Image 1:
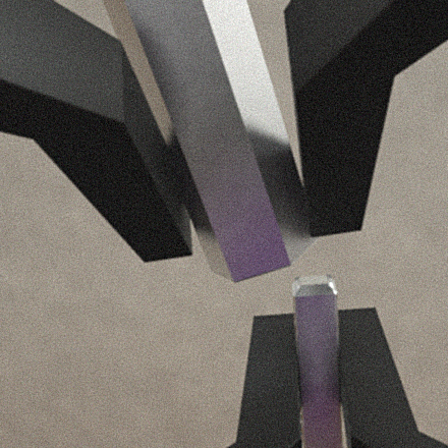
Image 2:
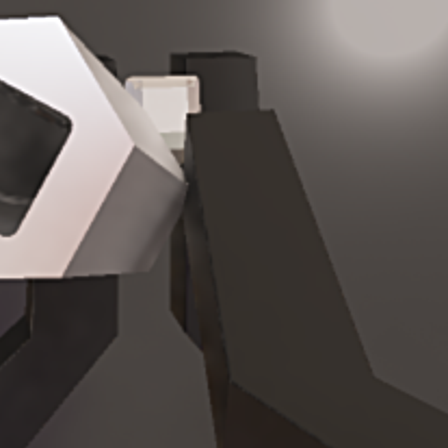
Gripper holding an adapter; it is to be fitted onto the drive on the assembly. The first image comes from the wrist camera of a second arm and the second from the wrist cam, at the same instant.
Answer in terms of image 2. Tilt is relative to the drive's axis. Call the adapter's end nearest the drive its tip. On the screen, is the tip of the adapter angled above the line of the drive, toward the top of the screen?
Yes

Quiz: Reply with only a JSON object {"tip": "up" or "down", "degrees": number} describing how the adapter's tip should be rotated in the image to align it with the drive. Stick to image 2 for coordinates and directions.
{"tip": "down", "degrees": 5}

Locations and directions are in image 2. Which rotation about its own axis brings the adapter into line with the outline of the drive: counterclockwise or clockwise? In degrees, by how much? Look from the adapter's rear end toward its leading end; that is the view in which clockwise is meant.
Counterclockwise, 32°

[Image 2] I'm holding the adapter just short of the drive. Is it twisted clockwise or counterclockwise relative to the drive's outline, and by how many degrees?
Clockwise, 32 degrees.

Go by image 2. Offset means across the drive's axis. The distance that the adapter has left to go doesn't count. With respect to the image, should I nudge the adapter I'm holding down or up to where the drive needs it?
up

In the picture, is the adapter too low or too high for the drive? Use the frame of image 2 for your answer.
It's too low in the picture.

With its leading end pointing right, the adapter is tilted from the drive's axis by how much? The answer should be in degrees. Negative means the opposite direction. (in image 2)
14

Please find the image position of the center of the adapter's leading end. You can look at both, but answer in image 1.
[264, 257]

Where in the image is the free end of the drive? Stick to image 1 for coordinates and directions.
[313, 280]

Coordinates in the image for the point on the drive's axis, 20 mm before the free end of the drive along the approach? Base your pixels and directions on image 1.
[305, 133]

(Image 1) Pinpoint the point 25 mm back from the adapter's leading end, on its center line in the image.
[192, 53]

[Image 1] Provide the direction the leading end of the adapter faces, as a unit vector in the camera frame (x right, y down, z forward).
[0.33, 0.82, 0.46]

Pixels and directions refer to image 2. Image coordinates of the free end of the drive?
[165, 109]

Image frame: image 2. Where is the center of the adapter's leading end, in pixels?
[102, 192]

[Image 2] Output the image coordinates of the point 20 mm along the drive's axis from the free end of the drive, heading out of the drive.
[207, 54]

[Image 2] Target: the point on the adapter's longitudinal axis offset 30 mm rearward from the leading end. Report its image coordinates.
[32, 166]

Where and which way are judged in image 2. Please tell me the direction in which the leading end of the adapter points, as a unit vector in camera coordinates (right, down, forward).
[0.25, 0.02, 0.97]

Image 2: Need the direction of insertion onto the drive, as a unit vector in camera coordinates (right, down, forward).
[0.01, 0.10, 0.99]

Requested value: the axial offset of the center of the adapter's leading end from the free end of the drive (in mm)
6.1 mm

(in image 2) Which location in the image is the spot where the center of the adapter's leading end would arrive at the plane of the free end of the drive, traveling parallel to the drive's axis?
[95, 202]

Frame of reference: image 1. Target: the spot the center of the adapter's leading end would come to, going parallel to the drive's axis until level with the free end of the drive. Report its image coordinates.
[268, 301]

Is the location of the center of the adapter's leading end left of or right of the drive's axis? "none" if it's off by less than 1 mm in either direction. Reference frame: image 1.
Left

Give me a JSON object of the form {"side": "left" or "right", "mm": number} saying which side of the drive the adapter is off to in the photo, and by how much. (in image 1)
{"side": "left", "mm": 6.4}
